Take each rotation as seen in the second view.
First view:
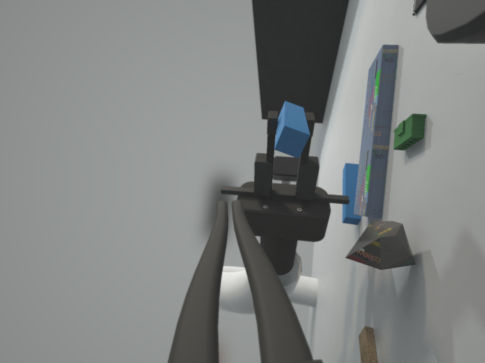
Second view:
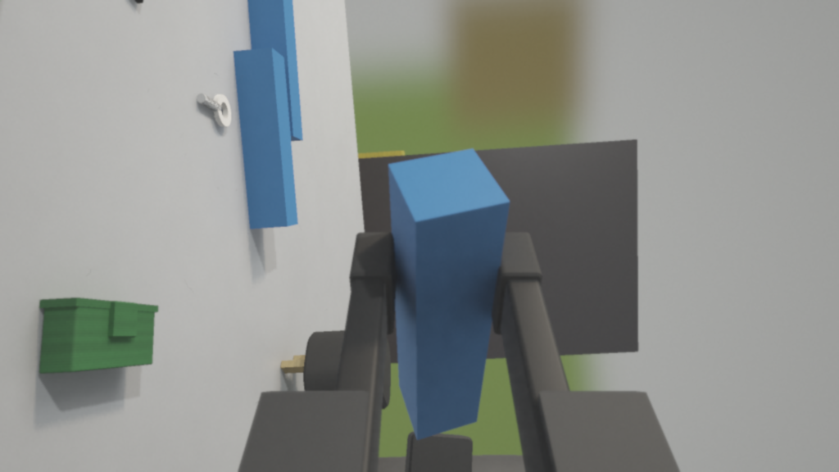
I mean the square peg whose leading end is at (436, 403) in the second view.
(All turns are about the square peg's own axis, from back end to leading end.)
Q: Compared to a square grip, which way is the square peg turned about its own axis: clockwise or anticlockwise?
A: Anticlockwise

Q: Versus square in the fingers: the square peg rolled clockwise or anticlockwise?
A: Anticlockwise
